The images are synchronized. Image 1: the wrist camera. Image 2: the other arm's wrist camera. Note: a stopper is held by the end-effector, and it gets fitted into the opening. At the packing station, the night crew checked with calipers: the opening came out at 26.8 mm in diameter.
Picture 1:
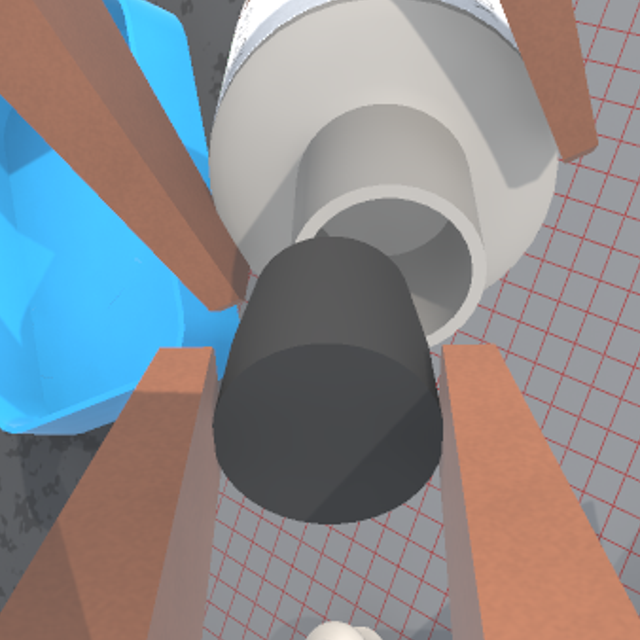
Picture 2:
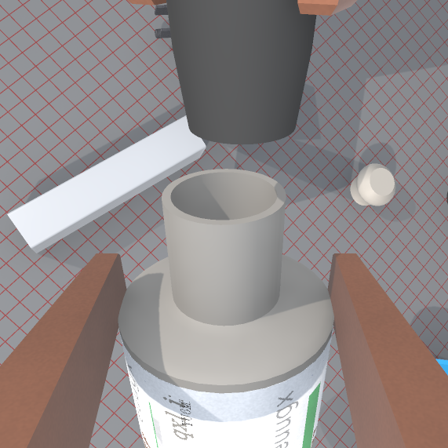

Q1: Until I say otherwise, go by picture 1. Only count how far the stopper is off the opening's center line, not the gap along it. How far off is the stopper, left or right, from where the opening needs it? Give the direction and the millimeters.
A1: 8 mm left
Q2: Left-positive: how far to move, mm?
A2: -8 mm
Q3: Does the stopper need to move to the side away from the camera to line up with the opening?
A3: Yes
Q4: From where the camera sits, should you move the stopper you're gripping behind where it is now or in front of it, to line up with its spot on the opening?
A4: Behind
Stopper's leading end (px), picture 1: (331, 306)
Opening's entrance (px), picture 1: (387, 275)
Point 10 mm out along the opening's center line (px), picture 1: (389, 309)
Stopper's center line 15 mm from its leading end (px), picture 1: (330, 368)
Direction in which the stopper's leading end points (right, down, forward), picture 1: [0.01, -0.63, 0.78]
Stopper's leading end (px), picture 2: (242, 125)
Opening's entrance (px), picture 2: (224, 193)
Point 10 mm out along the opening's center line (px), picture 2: (223, 155)
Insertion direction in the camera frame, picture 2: [0.00, 0.80, 0.60]
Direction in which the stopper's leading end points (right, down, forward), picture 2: [0.00, 0.80, 0.60]
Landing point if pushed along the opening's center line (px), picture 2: (242, 213)
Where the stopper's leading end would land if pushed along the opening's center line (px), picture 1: (333, 234)
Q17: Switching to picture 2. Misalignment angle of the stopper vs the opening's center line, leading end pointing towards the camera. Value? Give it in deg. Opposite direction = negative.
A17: 0.0
